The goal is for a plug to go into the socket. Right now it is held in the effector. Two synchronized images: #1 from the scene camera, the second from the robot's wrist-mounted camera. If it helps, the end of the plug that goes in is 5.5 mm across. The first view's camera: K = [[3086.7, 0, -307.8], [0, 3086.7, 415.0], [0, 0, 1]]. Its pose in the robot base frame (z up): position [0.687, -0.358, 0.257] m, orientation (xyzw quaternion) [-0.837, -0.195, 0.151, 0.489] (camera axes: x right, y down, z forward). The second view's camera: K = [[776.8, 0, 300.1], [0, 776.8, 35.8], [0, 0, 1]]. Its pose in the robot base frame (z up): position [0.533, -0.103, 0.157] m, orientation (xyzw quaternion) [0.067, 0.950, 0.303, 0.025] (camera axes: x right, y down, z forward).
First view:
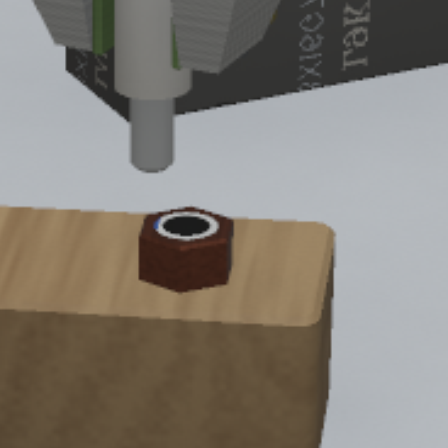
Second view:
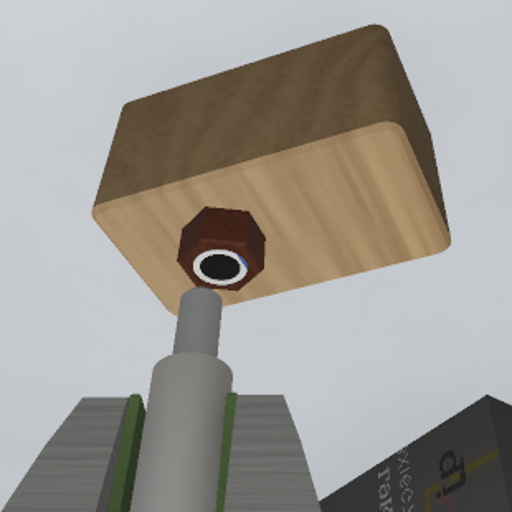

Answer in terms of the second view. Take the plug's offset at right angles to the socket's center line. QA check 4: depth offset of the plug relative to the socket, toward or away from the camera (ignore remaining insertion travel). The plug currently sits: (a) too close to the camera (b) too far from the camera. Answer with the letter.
a
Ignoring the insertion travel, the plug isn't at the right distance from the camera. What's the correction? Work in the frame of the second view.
Move it farther from the camera.
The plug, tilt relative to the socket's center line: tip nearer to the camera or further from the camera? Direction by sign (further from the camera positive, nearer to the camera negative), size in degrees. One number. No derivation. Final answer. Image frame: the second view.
-1
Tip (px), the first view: (151, 166)
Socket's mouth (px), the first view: (186, 226)
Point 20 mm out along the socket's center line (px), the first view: (188, 84)
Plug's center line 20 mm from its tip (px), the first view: (153, 17)
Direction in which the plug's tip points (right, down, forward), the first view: [0.06, 0.89, 0.46]
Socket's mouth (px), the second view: (220, 267)
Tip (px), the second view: (202, 295)
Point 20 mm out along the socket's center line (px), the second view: (206, 392)
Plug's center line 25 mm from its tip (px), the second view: (178, 500)
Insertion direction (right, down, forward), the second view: [0.01, -0.58, 0.82]
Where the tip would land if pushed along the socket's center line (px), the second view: (211, 220)
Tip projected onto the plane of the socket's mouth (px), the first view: (151, 257)
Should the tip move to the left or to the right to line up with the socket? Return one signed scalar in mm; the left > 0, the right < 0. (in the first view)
-4.5
